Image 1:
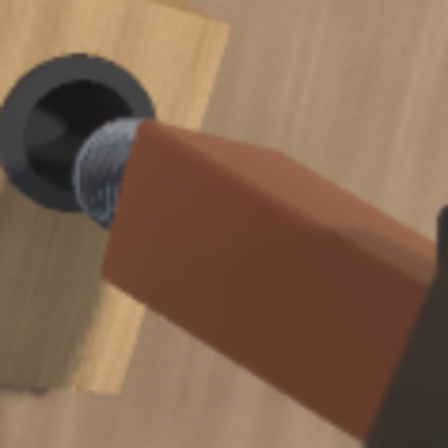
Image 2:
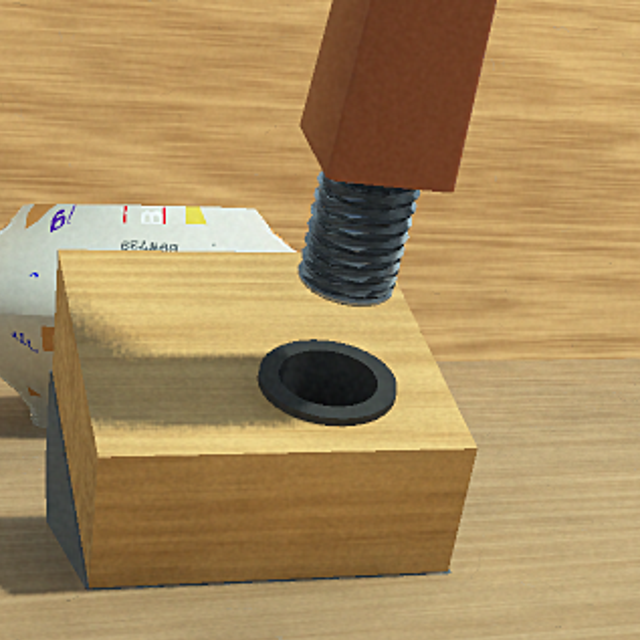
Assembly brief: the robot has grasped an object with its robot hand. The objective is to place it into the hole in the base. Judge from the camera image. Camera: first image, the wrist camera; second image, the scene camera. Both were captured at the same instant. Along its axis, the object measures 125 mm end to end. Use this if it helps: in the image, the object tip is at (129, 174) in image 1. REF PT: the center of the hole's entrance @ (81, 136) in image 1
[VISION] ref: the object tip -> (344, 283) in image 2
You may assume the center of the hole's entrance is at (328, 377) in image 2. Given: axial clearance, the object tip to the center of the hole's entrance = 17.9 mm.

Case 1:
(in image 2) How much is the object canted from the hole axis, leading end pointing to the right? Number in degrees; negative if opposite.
-3.8
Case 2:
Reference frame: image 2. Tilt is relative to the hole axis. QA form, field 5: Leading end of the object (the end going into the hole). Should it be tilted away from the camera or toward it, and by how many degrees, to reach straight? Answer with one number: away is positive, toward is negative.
3.4°
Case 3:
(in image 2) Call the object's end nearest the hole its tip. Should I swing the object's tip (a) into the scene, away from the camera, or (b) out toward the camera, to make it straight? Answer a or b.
a
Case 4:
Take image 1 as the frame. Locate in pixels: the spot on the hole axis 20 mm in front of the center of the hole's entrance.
(135, 181)
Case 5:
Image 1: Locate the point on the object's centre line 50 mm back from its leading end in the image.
(302, 280)
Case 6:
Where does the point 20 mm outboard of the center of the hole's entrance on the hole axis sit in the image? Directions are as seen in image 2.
(346, 272)
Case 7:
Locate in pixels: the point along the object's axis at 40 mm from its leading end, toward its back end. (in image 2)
(404, 42)
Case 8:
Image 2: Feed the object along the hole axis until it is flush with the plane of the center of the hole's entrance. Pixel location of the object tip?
(329, 377)
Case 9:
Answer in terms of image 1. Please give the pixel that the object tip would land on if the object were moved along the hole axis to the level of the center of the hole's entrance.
(80, 135)
